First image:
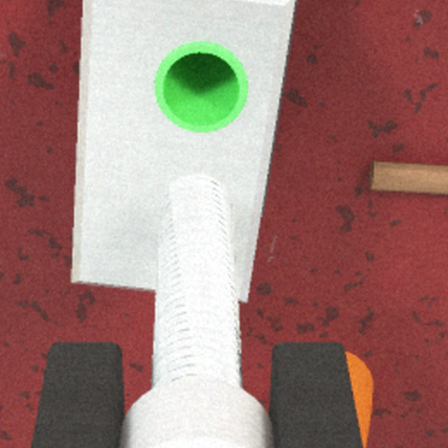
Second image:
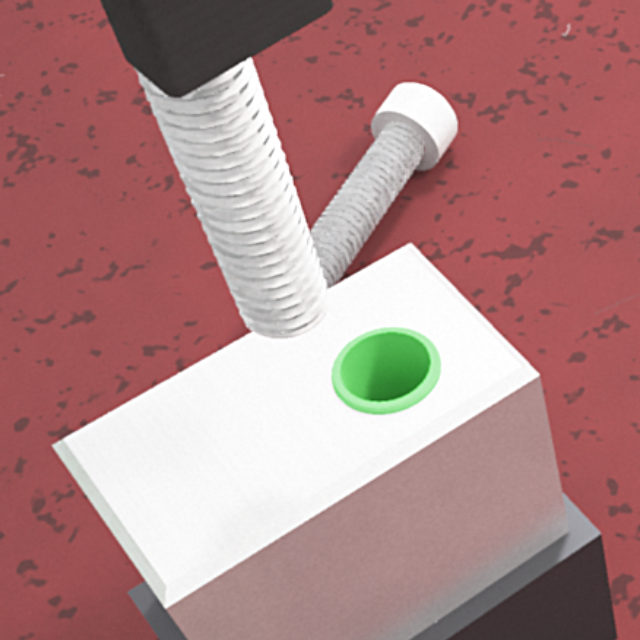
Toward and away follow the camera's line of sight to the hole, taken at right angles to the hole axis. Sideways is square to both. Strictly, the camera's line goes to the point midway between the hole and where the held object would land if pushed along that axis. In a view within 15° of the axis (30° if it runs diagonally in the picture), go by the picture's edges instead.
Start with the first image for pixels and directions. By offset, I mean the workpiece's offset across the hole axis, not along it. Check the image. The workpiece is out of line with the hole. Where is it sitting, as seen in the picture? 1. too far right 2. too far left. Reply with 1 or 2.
1
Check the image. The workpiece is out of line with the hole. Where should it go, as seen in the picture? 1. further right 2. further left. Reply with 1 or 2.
2
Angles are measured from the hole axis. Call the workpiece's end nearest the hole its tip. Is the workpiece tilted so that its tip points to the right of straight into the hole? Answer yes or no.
no
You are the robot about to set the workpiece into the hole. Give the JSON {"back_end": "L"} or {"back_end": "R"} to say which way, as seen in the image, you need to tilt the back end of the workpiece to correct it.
{"back_end": "L"}
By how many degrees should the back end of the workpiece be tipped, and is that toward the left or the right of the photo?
2°, toward the left.
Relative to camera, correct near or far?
Near
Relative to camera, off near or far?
Far
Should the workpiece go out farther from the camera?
No
